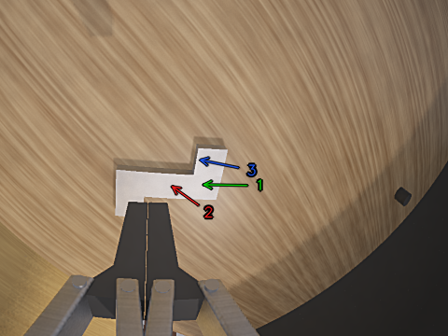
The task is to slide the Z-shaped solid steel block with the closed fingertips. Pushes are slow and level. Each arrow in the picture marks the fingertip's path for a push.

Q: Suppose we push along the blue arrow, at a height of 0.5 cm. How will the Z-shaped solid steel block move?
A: It slides, and turns counterclockwise by about 15° (seen from above).
